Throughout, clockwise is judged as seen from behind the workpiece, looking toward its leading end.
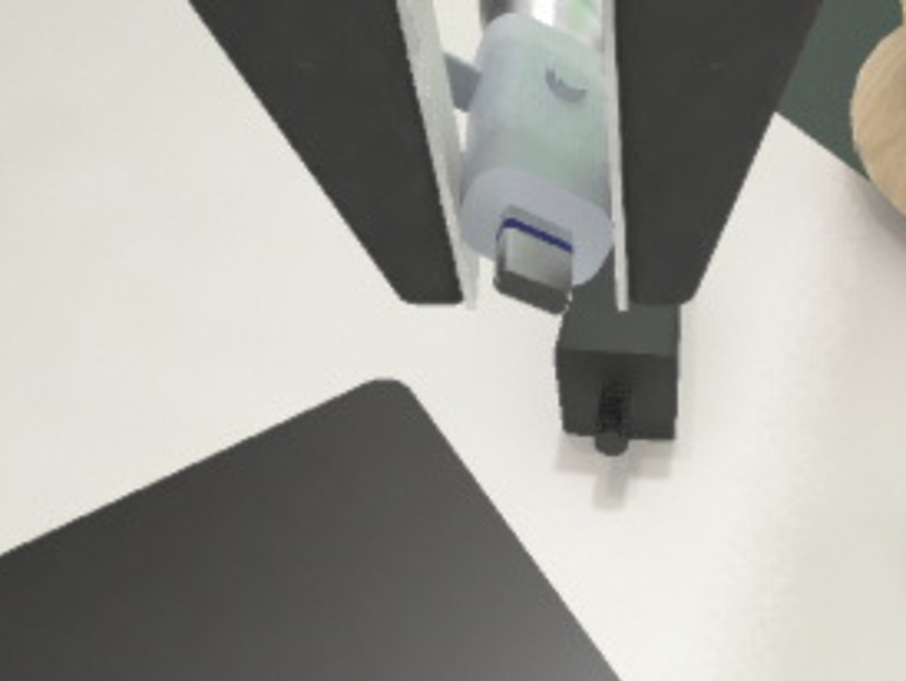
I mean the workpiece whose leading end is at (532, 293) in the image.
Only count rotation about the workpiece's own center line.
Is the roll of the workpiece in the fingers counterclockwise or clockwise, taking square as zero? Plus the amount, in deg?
counterclockwise, 29°

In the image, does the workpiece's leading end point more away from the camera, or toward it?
toward
